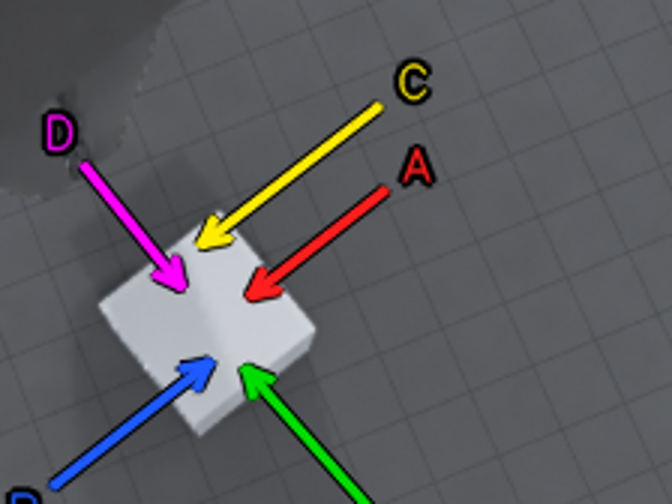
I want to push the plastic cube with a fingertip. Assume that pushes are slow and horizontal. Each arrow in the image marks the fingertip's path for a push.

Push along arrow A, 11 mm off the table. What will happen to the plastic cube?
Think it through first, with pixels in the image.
The push goes from (384, 191) to (251, 295).
In the image, it goes mostly left.
The center of mass is at (208, 328).
The push's line passes through the center of mass.
Pushing left, through the center of mass, slides it with almost no turn.
Answer: It slides along with almost no turn.
